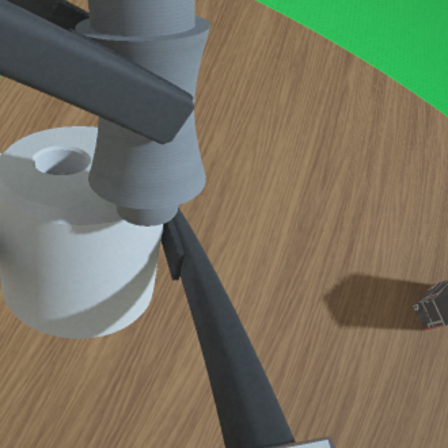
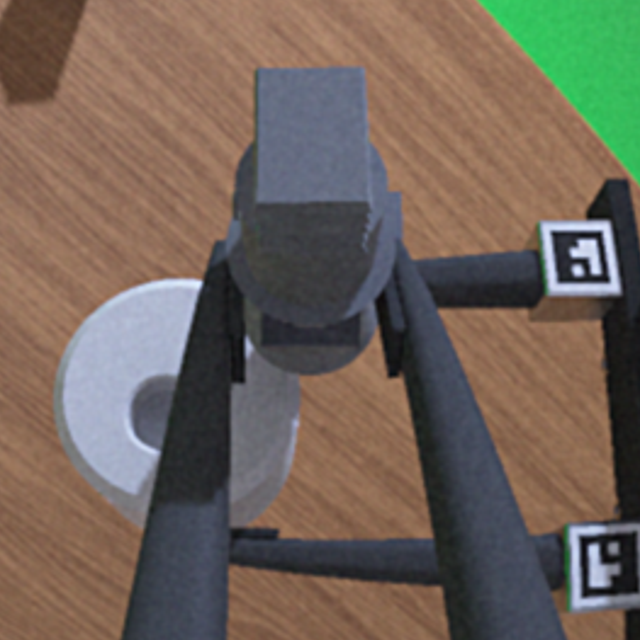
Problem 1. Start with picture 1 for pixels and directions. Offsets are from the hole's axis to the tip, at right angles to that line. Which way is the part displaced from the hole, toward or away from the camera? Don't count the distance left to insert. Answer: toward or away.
toward
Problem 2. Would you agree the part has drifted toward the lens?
Yes
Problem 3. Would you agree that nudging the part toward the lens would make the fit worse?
Yes
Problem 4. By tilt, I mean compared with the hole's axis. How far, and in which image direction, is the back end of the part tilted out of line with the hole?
4° to the left
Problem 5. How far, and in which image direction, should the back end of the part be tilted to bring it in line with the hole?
4° to the right
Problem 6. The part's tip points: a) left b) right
b
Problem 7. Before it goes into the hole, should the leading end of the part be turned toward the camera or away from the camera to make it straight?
away
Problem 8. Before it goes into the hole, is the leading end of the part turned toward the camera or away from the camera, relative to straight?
toward
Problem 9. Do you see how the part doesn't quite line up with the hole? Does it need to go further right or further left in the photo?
It needs to go further left.
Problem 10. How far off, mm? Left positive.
-20 mm
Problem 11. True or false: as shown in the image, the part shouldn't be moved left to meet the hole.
False
